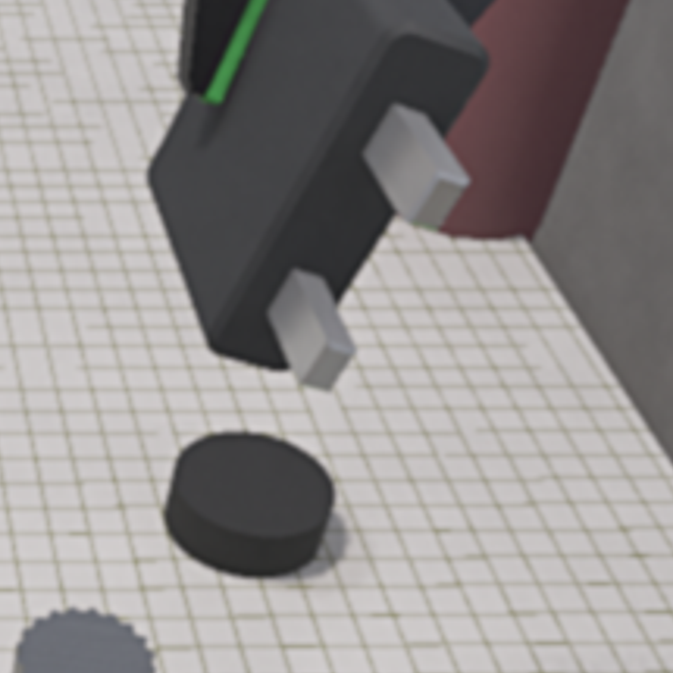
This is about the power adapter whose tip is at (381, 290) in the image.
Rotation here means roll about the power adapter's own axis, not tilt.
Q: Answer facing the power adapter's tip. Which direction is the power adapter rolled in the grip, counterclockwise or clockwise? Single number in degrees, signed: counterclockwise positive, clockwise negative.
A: +6

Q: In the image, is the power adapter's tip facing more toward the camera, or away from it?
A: Toward
